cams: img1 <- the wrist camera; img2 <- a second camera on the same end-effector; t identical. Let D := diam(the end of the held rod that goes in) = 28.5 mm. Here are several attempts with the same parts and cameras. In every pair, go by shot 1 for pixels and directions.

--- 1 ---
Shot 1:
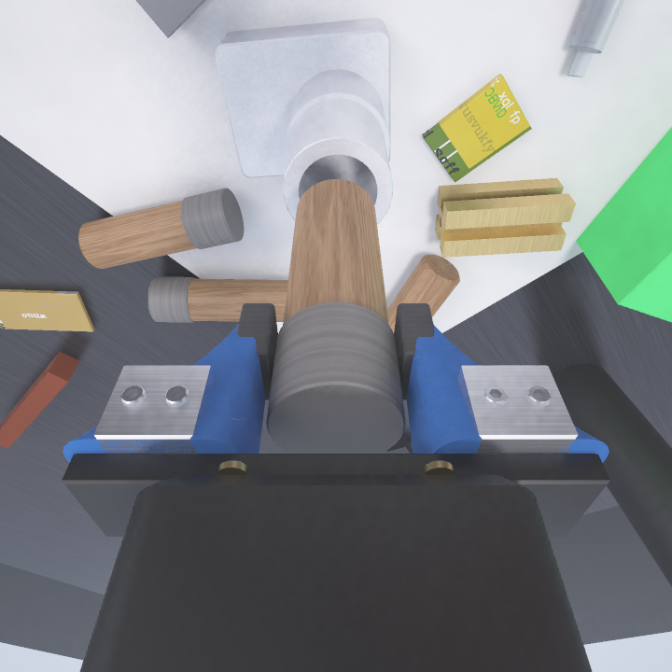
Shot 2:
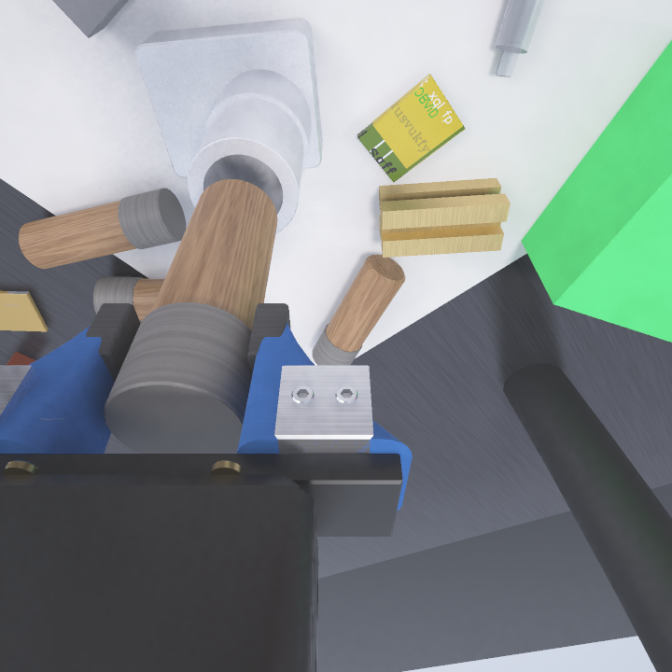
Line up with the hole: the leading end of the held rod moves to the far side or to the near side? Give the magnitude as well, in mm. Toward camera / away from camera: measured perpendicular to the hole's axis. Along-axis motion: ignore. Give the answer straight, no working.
near side, 2.7 mm

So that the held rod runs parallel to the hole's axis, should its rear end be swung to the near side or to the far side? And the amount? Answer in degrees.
0.0°

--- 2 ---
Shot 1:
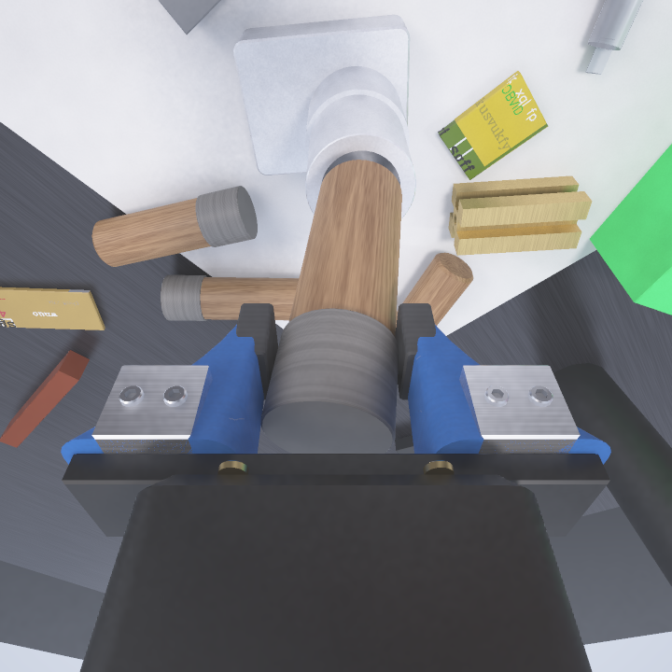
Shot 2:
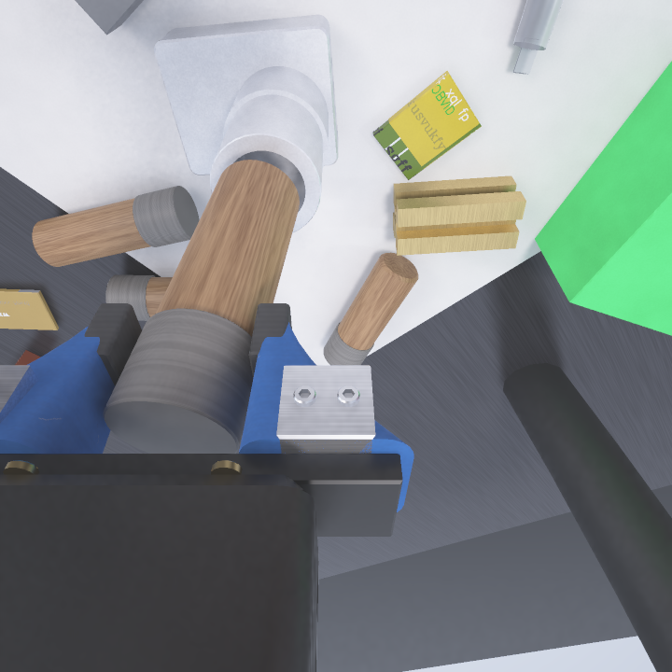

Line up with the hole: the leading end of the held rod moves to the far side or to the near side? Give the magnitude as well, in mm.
far side, 4.1 mm

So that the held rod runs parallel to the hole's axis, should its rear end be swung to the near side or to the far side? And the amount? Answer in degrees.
near side, 6.6°

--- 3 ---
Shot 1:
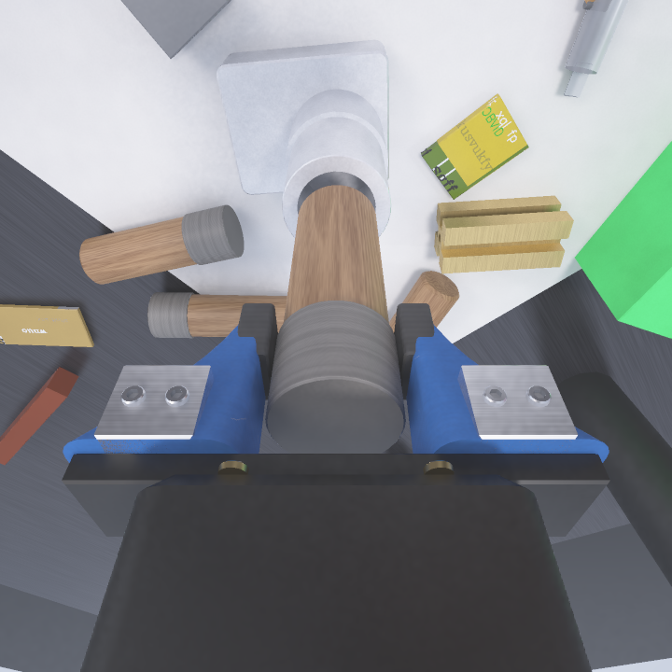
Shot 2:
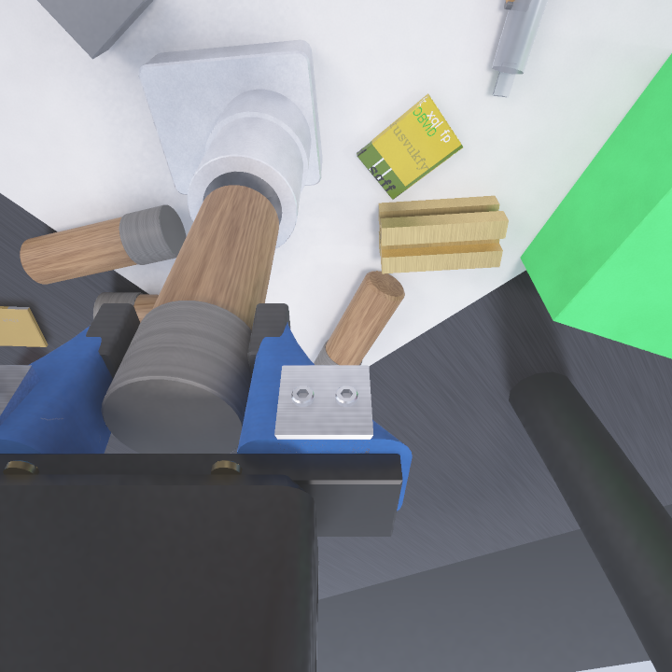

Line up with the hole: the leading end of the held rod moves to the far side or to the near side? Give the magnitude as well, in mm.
near side, 0.4 mm

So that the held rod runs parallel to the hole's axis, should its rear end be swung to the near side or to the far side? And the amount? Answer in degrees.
far side, 0.2°
